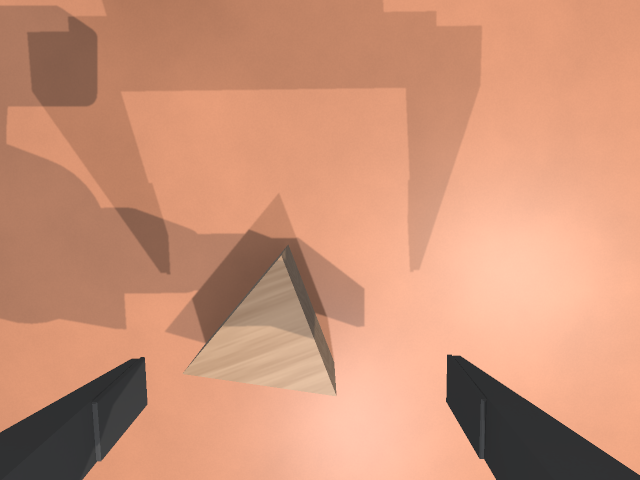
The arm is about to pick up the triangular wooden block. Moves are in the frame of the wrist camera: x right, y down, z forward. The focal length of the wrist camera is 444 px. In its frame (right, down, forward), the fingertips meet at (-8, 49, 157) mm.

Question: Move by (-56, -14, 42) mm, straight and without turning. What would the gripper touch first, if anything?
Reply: The triangular wooden block

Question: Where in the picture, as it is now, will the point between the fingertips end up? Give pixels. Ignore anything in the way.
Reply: (177, 318)
